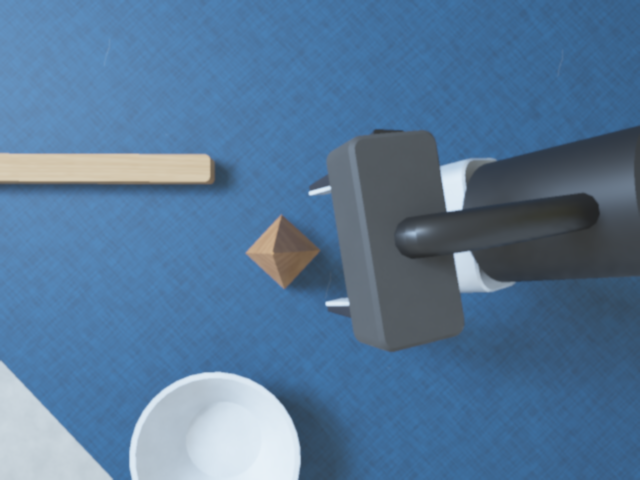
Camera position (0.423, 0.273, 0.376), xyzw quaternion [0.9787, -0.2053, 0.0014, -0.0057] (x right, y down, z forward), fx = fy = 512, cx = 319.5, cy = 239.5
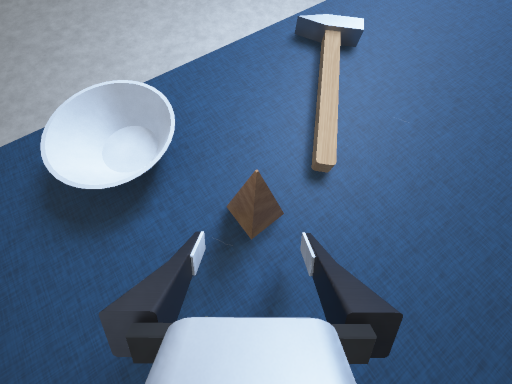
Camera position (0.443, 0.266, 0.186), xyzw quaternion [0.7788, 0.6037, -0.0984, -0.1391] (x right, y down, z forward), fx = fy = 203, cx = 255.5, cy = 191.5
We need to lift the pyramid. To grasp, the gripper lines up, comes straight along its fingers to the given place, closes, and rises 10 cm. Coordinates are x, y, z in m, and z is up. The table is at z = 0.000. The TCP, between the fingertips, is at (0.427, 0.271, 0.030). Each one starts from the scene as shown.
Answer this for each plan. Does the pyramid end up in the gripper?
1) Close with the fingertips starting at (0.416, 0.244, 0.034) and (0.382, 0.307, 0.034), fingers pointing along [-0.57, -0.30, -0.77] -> Yes.
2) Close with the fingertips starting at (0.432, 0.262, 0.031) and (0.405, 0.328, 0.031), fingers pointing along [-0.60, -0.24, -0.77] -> No.
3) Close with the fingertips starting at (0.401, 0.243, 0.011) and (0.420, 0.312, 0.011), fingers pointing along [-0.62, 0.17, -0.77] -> No.
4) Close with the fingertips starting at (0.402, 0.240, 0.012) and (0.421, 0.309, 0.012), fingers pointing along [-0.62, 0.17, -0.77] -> No.
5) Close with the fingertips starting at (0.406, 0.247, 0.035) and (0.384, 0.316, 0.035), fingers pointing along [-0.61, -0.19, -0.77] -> Yes.
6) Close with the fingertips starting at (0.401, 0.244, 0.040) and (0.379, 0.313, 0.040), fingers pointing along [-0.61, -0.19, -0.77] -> Yes.
